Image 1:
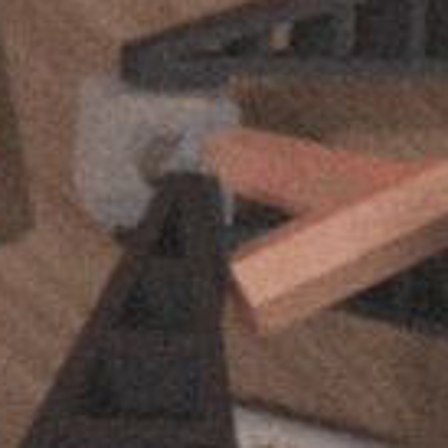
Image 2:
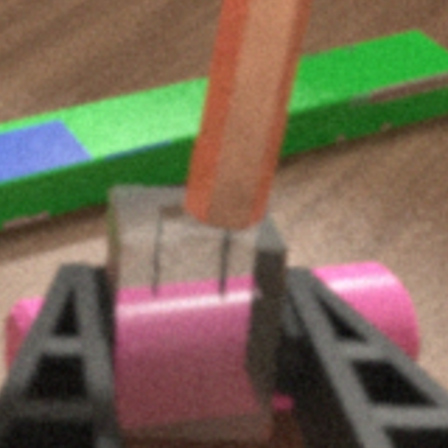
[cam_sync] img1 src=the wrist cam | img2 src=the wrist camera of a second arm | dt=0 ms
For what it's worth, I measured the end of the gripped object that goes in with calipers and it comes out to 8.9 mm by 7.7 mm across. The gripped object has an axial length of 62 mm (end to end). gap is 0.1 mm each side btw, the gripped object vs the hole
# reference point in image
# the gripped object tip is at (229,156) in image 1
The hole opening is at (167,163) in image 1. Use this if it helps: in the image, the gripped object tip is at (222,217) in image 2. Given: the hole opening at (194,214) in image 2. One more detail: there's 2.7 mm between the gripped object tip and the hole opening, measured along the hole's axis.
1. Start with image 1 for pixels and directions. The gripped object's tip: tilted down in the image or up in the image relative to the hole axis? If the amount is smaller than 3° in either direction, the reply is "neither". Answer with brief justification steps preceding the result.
Tip at (229,156)
50 mm back along its center line: (383,202)
If it were straight, that would be at (337,244)
The difference has a component of 39.9 px up in the image
At about 9.41 px/mm, that's 39.9 / 9.41 = 4.2 mm
Its rear end leans asin(4.2 / 50) = 5° that way, so its tip points down in the image
Answer: Down
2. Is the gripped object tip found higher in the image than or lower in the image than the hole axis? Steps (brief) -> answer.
Tip at (229,156), hole at (167,163)
Gap along the axis ≈ 2.7 mm
Pushed straight in, it lands at (225,153)
Its miss has a component of 9.0 px up in the image
Scale that way ≈ 7.05 px/mm
Offset = 9.0 / 7.05 = 1.3 mm
Answer: Higher
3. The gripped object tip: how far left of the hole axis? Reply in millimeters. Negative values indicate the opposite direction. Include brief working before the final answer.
Tip at (229,156), hole at (167,163)
Gap along the axis ≈ 2.7 mm
Pushed straight in, it lands at (225,153)
Its miss has a component of 57.6 px right
Scale that way ≈ 7.04 px/mm
Offset = 57.6 / 7.04 = 8.2 mm
Answer: -8.2
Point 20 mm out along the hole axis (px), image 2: (207,47)
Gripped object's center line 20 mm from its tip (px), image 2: (258,45)
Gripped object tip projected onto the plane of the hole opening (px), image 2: (220,240)
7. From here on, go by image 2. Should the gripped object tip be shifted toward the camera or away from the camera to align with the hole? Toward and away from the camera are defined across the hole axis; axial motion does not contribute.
Away
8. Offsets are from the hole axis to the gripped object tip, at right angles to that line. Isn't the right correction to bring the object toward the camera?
No
